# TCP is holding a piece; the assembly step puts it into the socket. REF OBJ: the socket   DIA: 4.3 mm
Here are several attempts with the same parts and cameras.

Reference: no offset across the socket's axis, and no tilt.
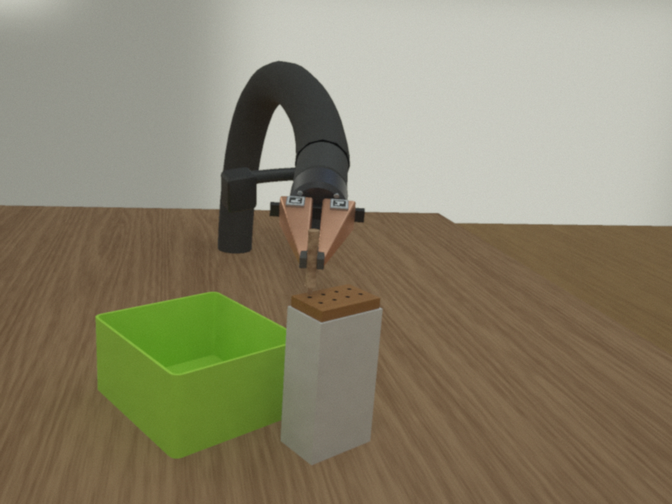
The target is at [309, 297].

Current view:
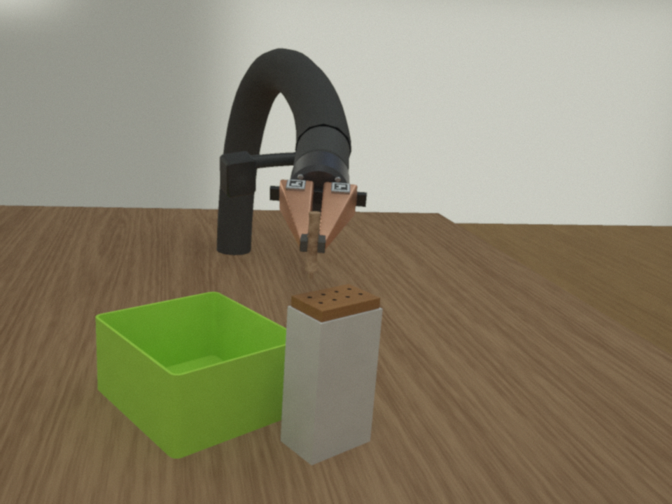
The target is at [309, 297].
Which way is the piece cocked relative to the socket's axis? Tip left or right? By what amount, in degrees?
0.0°
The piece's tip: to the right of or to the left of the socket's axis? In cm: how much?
Left, 0.02 cm
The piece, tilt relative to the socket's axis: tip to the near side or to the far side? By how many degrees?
0.0°
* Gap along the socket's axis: 2.02 cm

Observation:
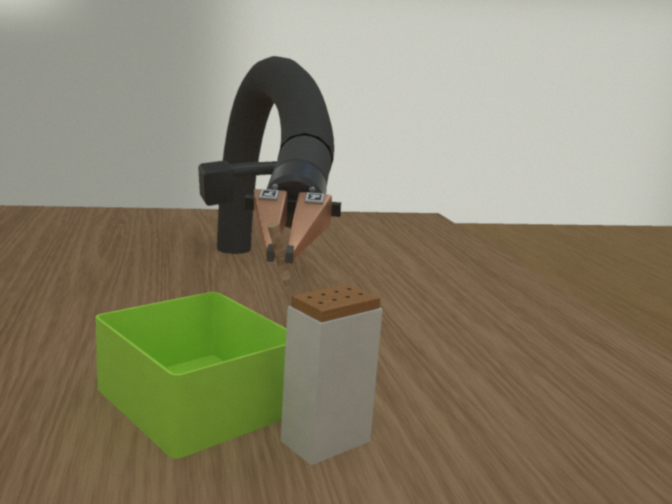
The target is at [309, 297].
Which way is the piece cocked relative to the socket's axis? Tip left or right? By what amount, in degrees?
Right, 13.7°
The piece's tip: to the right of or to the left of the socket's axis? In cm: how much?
Left, 1.98 cm
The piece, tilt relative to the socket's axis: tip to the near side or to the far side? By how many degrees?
Far side, 9.2°
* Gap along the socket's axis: 1.07 cm

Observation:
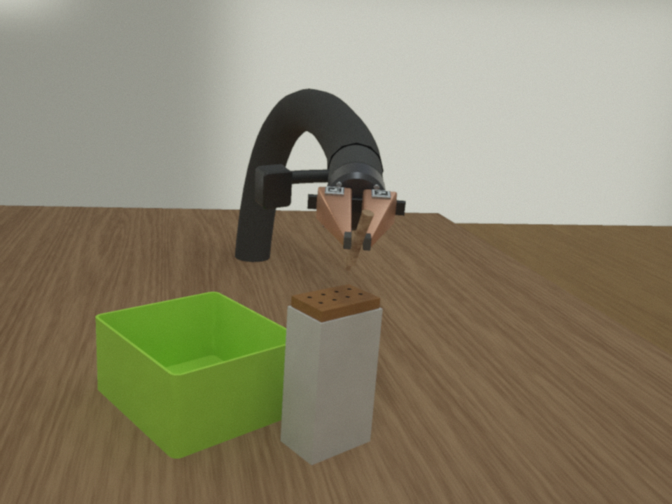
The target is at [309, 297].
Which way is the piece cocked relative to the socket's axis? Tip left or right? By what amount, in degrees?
Left, 12.7°
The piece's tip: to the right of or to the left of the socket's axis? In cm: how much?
Right, 2.97 cm
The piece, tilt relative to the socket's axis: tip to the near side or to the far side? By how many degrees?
Far side, 17.1°
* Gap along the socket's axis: 3.06 cm

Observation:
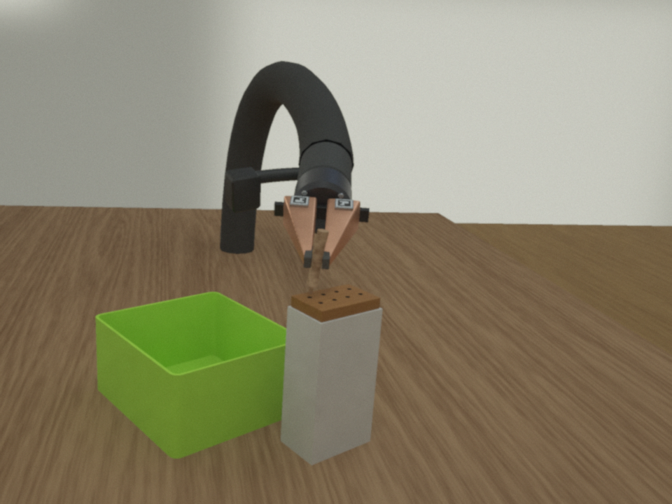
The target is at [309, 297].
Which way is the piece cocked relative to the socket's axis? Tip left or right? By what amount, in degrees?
Left, 7.9°
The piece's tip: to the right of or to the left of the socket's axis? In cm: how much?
Right, 0.02 cm
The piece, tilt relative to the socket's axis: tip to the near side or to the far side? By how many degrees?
Far side, 0.4°
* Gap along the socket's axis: 0.38 cm
